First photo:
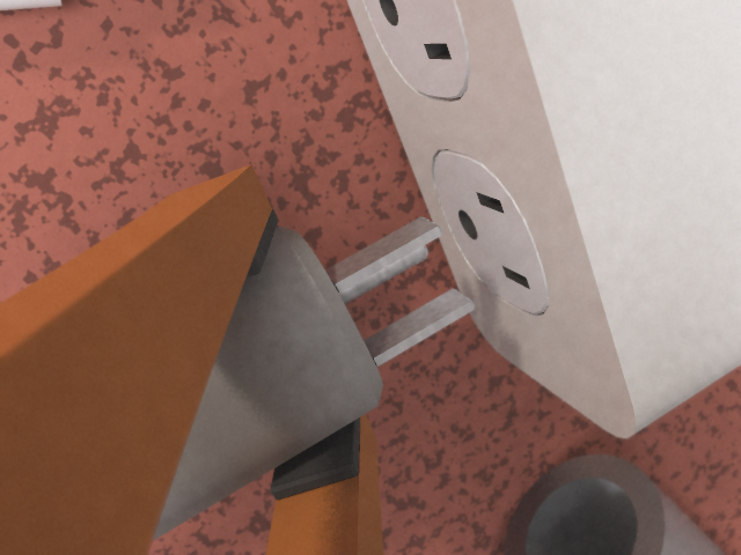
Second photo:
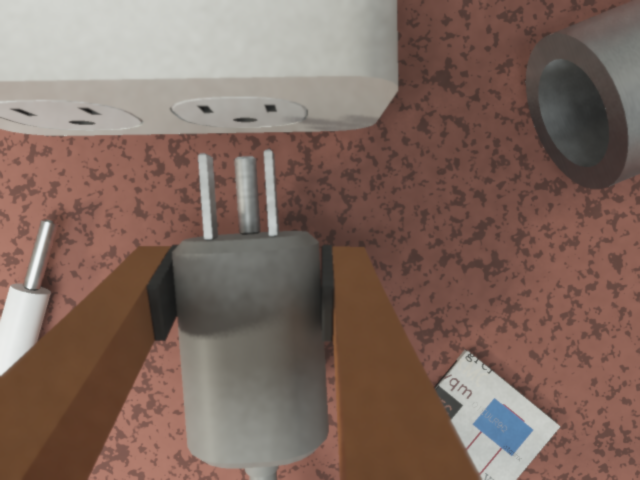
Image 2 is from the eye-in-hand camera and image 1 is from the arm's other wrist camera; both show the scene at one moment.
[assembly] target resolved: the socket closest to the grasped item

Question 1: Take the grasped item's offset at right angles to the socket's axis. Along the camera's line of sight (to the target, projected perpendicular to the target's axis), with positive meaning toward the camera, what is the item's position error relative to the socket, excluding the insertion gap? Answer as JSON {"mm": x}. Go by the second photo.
{"mm": -1.3}

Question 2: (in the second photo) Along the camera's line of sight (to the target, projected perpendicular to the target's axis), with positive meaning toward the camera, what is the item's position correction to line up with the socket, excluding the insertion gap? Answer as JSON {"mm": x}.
{"mm": 1.3}

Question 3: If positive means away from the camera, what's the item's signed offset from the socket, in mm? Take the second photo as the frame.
+1.3 mm

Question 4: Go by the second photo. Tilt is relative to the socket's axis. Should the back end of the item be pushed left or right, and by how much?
Left, 2°

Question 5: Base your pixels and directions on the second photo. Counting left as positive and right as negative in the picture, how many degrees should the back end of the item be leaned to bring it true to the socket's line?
2°

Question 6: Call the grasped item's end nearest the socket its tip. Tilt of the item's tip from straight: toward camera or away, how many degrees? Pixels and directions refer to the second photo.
Toward, 2°

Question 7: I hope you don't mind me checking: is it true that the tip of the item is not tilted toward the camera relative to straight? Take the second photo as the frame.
No
